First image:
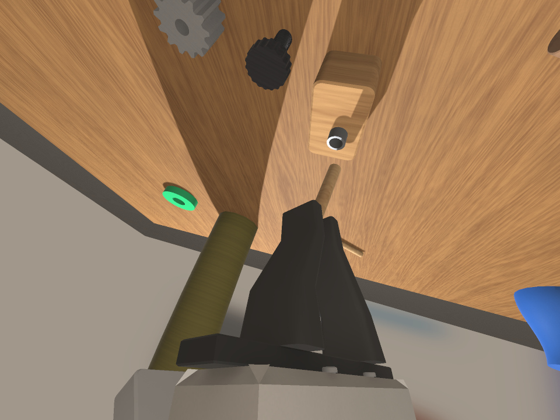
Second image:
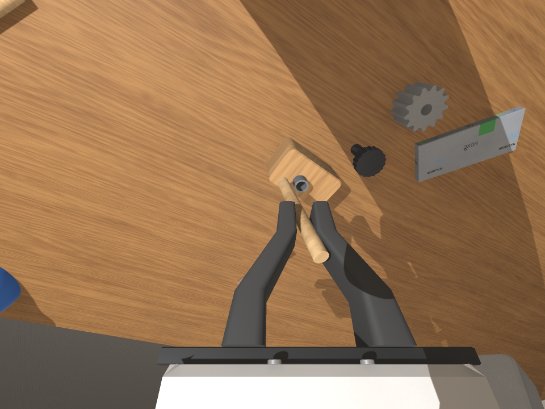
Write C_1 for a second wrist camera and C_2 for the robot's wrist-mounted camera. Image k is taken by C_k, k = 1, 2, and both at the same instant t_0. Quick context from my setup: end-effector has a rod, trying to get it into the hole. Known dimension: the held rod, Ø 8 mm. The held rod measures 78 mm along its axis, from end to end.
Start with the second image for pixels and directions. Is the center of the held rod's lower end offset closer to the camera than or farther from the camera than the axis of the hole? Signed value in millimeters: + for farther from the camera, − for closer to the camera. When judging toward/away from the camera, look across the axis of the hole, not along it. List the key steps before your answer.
The second image: tip at [282, 182], hole at [301, 186]
The first image: tip at [335, 168], hole at [335, 143]
Let g be the gap along the axis, d the offset away from the second image's camera, and s the offset to the right in the second image
s ≈ -12.6 mm
In the second image it looks -7.9 mm out along the axis: 0.52 g + 0.85 d + 0.05 s = -7.9
In the first image it looks 15.5 mm out along the axis: 0.71 g - 0.59 d - 0.39 s = 15.5
Solving: g = 5.2 mm, d = -11.7 mm
Final answer: -11.7

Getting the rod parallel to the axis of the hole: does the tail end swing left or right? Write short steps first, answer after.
Tip at [282, 182]
50 mm back along its center line: [303, 222]
If it were straight, that would be at [293, 223]
The difference has a component of 10.0 px right
At about 1.74 px/mm, that's 10.0 / 1.74 = 5.7 mm
Its tail end leans asin(5.7 / 50) = 7° that way, so its tip points left
Final answer: Left

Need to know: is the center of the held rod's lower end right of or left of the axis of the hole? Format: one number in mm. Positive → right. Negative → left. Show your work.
Tip at [282, 182], hole at [301, 186]
Gap along the axis ≈ 5.3 mm
Pushed straight in, it lands at [282, 178]
Its miss has a component of 16.3 px left
Scale that way ≈ 1.29 px/mm
Offset = 16.3 / 1.29 = 12.6 mm
Final answer: -12.6
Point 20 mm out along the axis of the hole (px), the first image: [328, 167]
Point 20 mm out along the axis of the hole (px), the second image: [306, 199]
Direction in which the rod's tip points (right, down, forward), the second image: [-0.20, -0.54, 0.82]
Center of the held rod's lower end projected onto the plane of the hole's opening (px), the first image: [336, 162]

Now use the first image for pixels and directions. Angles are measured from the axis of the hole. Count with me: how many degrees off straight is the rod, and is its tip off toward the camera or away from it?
5 degrees, away from the camera.

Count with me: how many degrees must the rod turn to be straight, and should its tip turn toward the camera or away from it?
5 degrees, toward the camera.
